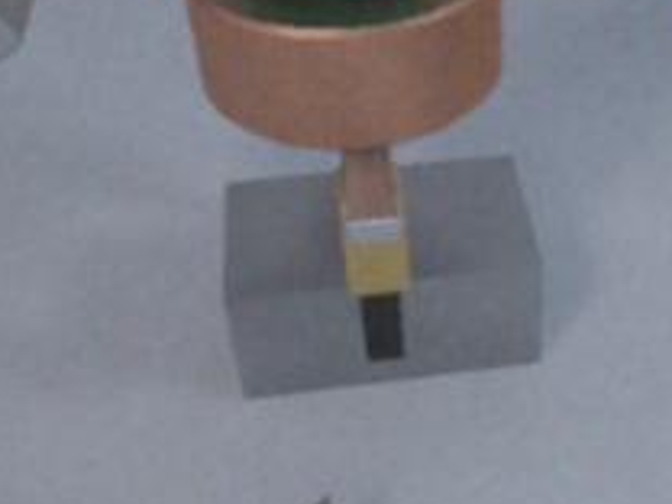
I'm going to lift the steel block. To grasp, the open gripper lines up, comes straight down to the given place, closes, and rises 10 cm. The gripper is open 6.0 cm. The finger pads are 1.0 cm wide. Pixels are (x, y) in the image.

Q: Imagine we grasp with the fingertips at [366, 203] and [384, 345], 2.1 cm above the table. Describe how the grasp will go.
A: It's held firmly, and lifts cleanly.
